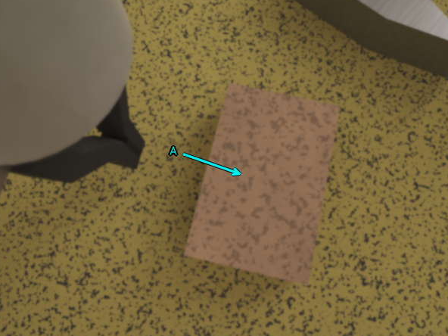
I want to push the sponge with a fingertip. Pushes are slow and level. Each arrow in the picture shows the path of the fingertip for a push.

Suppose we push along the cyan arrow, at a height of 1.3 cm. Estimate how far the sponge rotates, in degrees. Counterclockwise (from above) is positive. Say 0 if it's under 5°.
0
